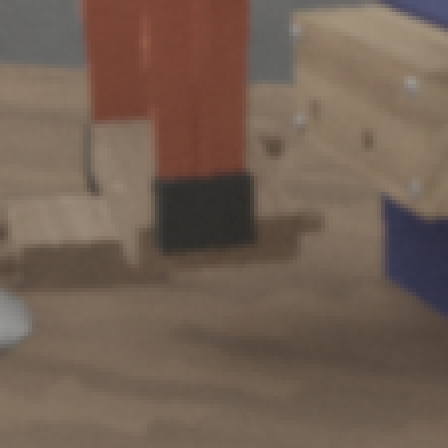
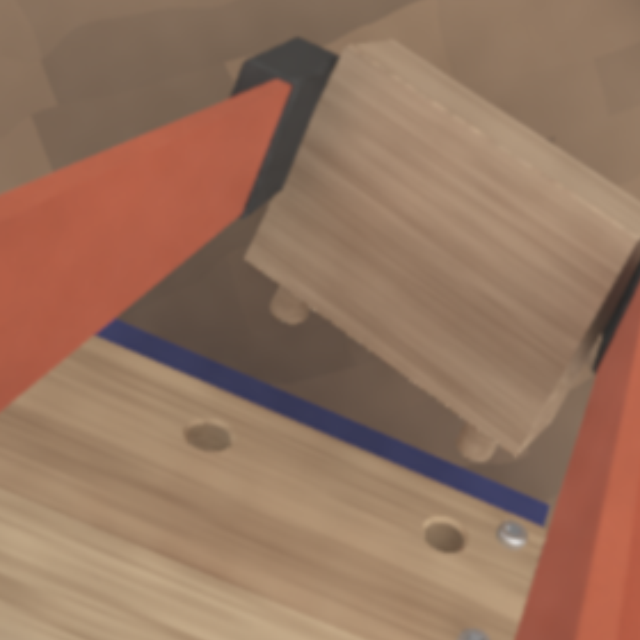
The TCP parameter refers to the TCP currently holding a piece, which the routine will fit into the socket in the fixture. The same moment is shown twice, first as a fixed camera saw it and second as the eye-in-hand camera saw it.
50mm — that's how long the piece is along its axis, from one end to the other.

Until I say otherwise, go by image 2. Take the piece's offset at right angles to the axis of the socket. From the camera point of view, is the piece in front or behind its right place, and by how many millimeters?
Behind, 13 mm

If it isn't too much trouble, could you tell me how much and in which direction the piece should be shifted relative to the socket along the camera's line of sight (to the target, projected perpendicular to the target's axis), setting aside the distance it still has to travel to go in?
13 mm toward the camera

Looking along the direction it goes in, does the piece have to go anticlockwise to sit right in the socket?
Yes

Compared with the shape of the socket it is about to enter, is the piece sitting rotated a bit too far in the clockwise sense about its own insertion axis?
Yes

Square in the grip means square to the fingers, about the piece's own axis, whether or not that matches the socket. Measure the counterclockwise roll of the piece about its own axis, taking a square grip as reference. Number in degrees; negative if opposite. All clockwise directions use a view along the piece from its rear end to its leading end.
-16

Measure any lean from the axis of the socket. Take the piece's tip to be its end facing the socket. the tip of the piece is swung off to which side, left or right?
left

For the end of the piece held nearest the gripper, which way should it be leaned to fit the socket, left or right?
left

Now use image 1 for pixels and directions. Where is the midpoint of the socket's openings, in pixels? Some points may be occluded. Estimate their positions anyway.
[340, 126]

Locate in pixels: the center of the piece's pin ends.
[300, 181]

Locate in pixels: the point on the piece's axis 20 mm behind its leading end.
[225, 187]

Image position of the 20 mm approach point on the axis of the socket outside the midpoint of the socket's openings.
[267, 133]

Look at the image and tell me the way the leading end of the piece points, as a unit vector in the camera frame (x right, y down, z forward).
[0.97, -0.05, 0.24]

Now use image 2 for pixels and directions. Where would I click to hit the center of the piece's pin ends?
[377, 380]

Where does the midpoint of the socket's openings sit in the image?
[328, 484]

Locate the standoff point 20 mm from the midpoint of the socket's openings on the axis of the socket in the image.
[373, 381]

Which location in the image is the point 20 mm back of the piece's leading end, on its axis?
[428, 283]

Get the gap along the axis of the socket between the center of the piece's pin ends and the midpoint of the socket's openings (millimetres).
12

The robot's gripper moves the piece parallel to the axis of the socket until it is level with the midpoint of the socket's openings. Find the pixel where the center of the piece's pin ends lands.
[353, 436]

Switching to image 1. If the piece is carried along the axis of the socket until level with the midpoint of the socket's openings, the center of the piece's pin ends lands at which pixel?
[342, 176]
